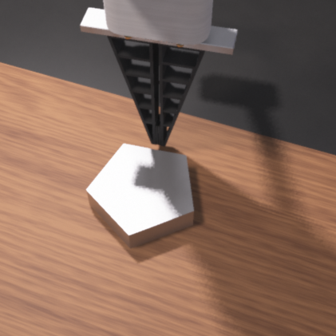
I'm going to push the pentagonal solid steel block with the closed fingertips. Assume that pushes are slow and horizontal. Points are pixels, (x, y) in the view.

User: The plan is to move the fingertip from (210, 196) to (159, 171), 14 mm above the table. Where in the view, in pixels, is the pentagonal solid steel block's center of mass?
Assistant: (144, 193)

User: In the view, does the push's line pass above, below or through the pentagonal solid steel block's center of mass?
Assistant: Above it

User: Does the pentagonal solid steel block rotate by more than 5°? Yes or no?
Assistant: Yes
